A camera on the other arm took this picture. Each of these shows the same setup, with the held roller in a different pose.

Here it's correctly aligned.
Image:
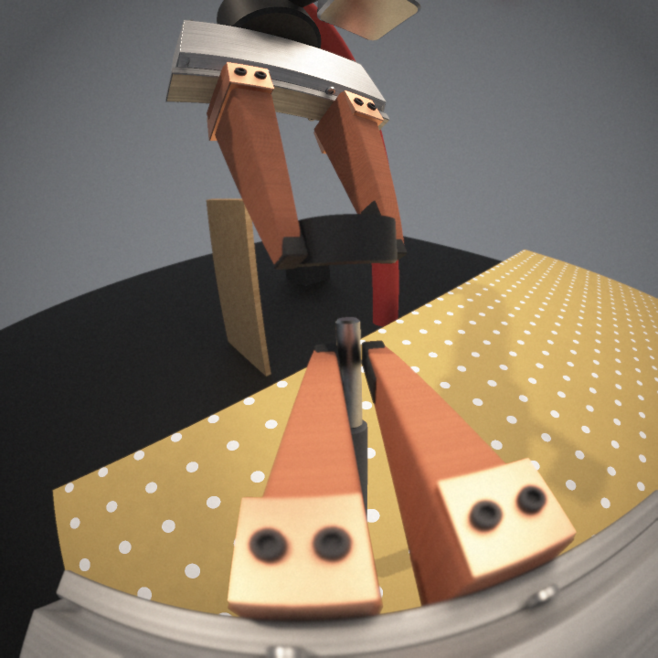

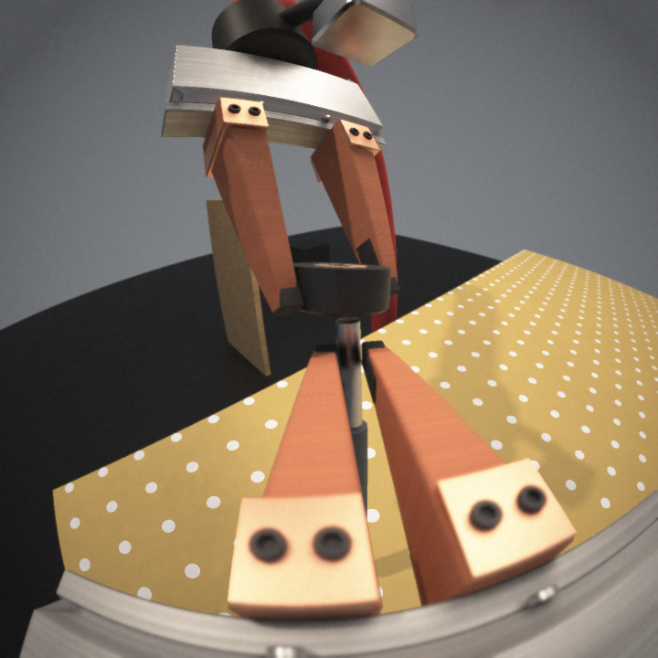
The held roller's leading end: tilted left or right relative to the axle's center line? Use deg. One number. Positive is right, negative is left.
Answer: -5

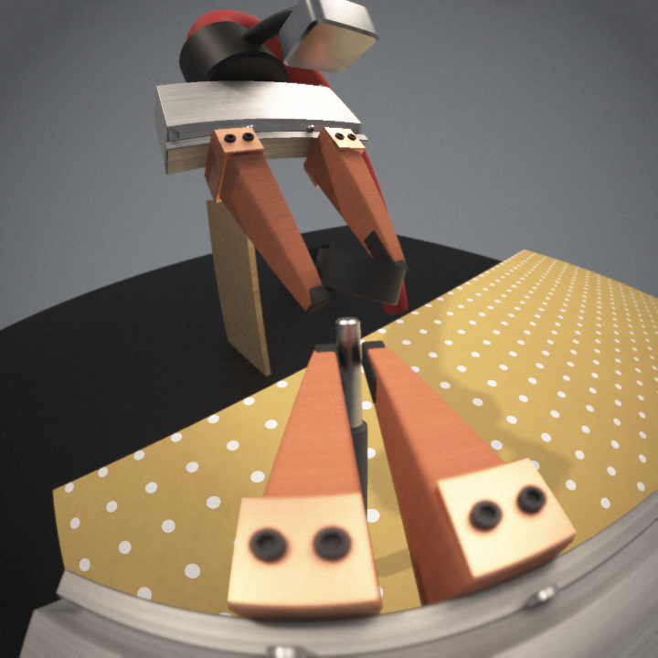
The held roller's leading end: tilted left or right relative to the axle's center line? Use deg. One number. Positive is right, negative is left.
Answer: -16

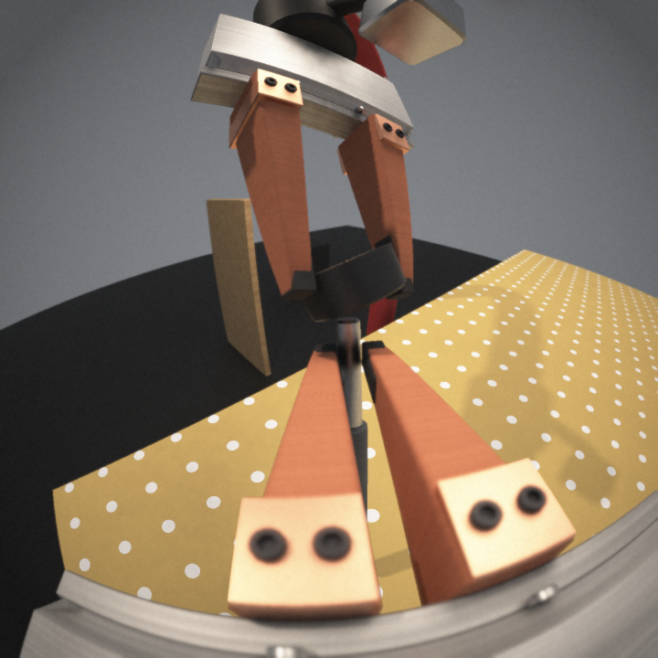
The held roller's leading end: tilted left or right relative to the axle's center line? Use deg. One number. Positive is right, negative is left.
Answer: 21

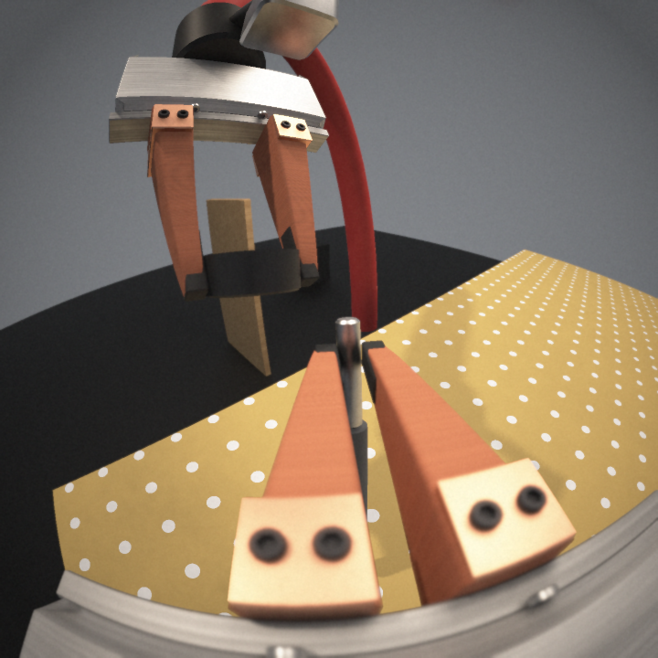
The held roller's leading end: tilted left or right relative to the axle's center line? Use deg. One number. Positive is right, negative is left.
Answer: -1

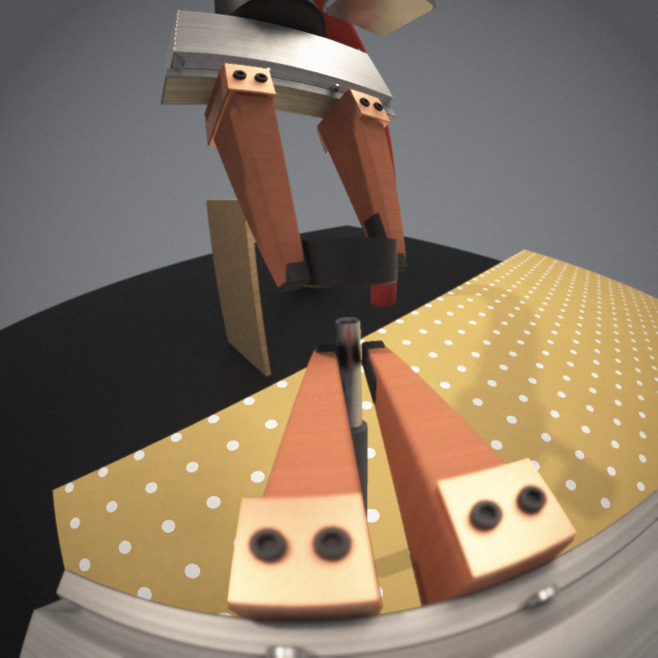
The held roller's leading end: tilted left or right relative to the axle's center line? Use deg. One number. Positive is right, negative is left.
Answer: -1

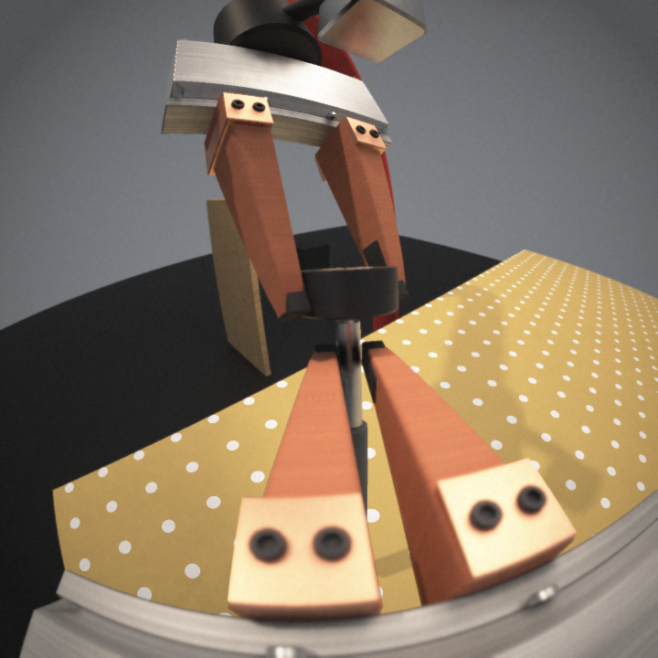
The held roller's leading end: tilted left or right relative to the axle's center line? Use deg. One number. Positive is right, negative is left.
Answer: 0
